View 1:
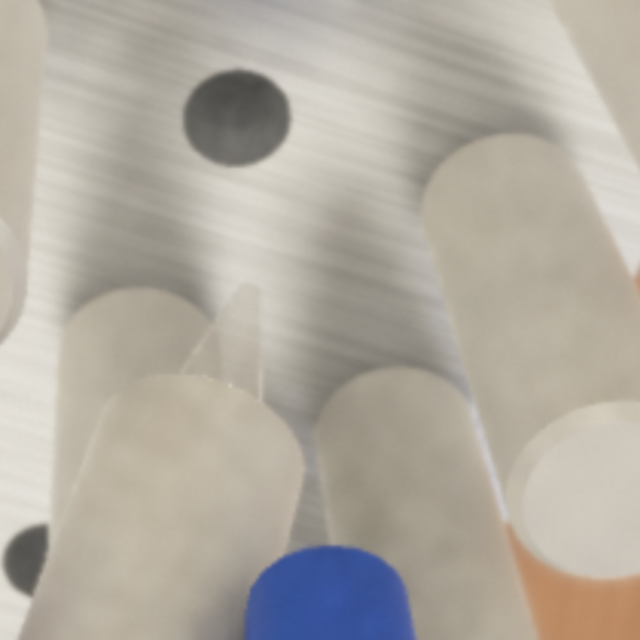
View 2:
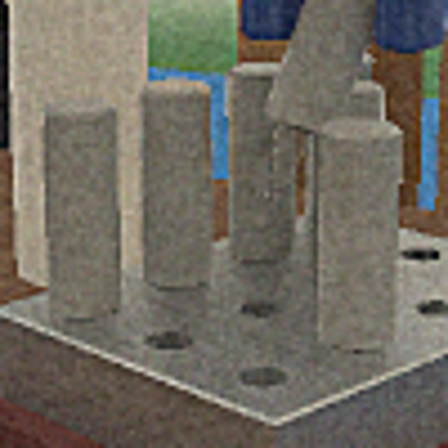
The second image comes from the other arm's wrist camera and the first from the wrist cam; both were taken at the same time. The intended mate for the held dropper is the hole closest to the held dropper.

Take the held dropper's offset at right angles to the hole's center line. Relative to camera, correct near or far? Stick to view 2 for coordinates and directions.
Near
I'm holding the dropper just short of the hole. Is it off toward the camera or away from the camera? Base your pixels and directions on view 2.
It's off away from the camera.
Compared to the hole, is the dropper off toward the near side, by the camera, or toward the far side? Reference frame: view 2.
Toward the far side, 3 mm.
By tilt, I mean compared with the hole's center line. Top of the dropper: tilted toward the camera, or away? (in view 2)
Away
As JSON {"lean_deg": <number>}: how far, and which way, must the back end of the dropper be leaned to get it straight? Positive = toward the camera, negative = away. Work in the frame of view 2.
{"lean_deg": 6}
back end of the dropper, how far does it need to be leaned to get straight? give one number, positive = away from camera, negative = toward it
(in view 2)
-6°
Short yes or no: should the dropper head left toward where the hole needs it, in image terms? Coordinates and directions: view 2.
Yes
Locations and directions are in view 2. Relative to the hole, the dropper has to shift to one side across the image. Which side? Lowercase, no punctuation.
left
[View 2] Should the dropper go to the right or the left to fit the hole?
It should go to the left.
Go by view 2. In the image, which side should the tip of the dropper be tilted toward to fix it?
Right
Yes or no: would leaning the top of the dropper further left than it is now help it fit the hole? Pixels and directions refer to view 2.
yes
